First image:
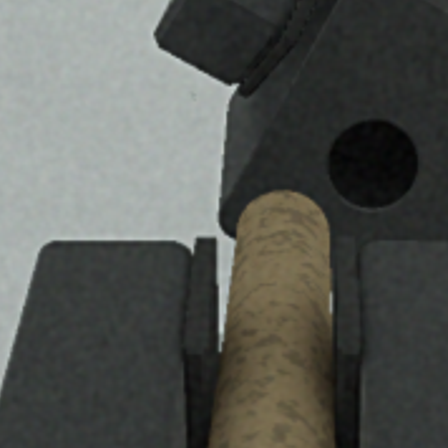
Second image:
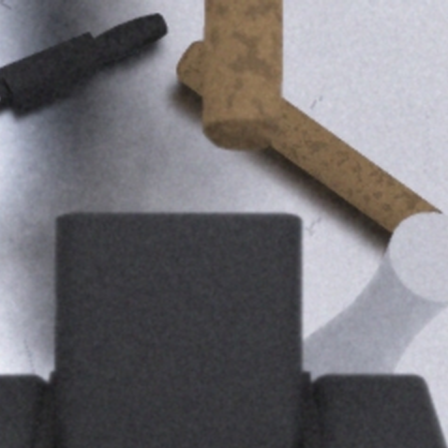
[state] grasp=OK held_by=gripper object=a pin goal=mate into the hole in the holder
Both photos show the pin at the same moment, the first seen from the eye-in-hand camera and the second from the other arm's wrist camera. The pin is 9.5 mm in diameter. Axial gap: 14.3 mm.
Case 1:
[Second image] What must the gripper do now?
Swing the pin's rear end 2° nearer to the camera, pivoting on its leading end. Move the pin 7 mm to the left and 8 mm nearer to the camera. Then slide it straight in.
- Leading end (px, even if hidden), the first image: (283, 231)
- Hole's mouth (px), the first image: (373, 165)
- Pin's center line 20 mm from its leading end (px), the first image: (279, 302)
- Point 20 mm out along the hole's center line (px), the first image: (385, 217)
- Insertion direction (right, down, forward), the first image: [-0.02, -0.35, 0.94]
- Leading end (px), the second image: (242, 142)
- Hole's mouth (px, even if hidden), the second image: (180, 248)
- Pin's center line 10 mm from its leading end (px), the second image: (243, 59)
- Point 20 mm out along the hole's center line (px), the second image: (180, 72)
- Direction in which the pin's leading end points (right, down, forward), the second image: [-0.01, 1.00, -0.05]
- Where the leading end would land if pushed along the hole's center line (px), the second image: (242, 261)
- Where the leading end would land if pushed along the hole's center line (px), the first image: (281, 193)
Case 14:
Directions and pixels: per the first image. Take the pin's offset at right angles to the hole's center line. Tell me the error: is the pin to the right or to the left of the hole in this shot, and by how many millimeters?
To the left, 11 millimeters
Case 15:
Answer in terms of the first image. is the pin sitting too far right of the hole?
no
